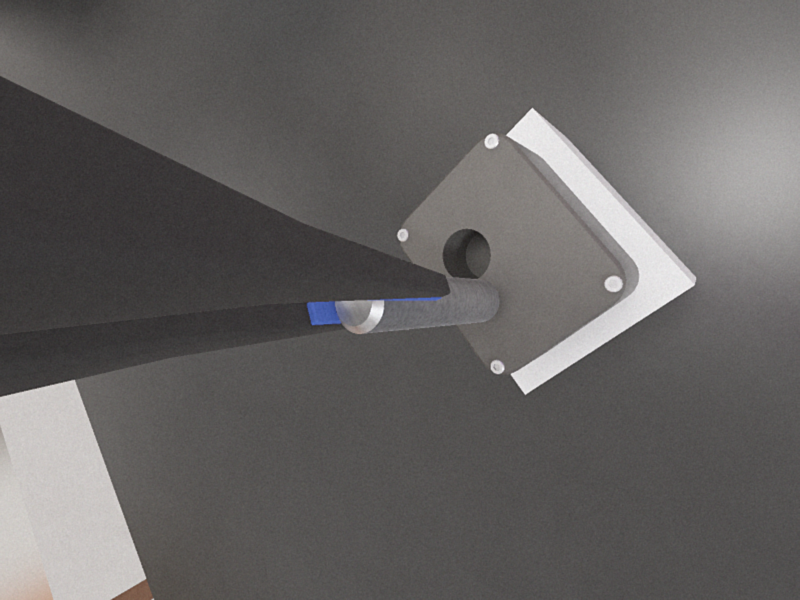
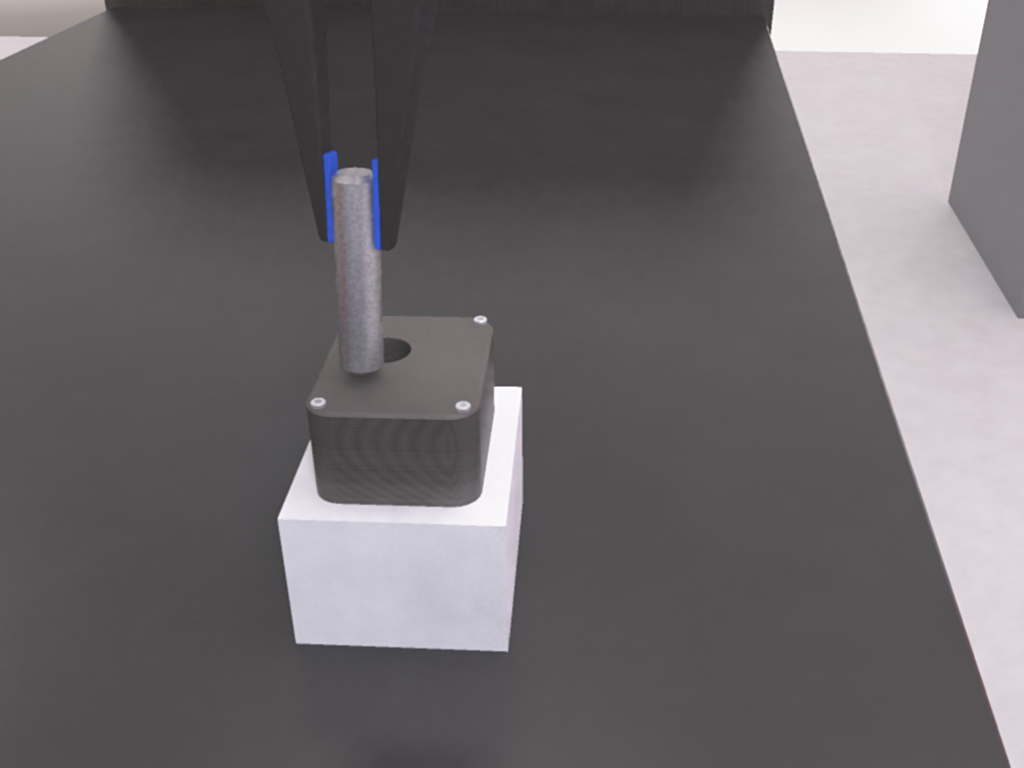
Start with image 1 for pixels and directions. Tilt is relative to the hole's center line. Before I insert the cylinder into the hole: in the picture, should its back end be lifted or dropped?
Dropped
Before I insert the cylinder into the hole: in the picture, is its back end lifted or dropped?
Lifted
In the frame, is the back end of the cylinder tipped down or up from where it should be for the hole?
up
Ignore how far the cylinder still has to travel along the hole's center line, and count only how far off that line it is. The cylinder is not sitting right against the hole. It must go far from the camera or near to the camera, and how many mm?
Far from the camera, by 5.7 mm.
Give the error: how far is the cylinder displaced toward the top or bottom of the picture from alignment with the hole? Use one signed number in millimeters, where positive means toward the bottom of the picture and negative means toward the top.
+18.3 mm
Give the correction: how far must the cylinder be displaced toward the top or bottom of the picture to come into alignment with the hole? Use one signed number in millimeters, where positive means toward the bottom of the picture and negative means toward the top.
-18.3 mm
